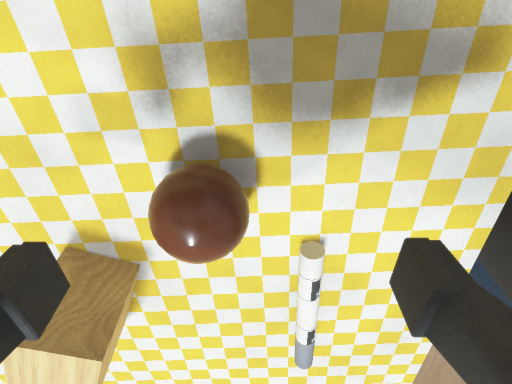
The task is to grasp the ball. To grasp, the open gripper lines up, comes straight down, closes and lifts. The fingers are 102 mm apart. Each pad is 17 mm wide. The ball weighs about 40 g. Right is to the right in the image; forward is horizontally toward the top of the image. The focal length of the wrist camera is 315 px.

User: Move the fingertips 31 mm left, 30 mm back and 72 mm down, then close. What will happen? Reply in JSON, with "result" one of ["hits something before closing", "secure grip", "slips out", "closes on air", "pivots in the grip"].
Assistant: {"result": "secure grip"}

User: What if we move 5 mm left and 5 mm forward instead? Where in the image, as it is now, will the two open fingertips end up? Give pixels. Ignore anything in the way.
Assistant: [36, 252] and [382, 249]

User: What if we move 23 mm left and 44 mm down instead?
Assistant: [57, 184] and [301, 181]
